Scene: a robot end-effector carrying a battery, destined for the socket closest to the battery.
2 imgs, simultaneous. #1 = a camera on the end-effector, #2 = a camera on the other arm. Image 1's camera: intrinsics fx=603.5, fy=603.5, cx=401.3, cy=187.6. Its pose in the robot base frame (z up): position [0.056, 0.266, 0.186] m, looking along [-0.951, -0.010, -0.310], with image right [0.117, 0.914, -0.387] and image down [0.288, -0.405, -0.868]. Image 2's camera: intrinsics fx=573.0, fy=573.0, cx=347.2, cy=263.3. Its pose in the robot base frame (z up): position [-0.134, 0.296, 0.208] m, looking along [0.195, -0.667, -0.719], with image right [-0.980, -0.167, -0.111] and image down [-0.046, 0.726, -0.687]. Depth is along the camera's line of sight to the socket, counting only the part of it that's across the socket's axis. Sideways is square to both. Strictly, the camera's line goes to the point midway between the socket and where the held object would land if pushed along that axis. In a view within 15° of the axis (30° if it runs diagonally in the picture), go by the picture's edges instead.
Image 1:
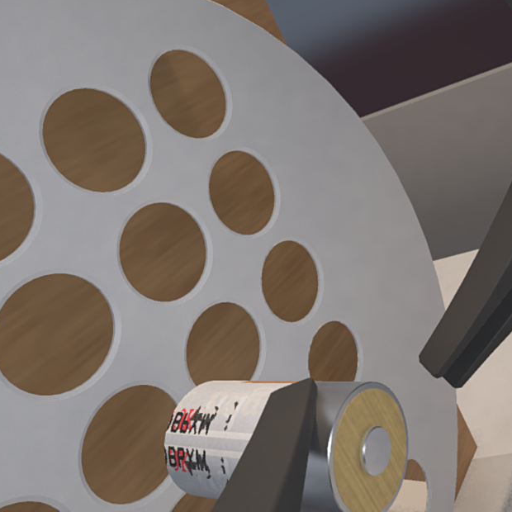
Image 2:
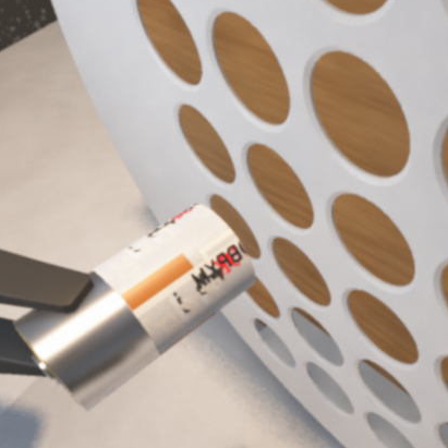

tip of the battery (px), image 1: [210, 436]
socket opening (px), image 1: [138, 442]
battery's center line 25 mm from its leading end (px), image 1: [283, 442]
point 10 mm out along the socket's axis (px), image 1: [161, 445]
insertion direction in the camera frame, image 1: [-0.82, 0.17, 0.55]
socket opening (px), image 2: [276, 190]
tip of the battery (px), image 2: [223, 245]
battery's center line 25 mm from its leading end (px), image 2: [143, 301]
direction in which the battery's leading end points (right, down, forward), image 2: [0.69, -0.57, 0.44]
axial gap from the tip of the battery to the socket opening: 23 mm
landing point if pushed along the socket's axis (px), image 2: [288, 199]
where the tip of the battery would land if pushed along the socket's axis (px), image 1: [154, 431]
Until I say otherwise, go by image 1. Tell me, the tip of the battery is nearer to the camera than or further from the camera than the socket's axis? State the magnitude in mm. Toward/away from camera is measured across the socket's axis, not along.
4 mm further
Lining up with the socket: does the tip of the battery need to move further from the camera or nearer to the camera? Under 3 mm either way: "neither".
nearer
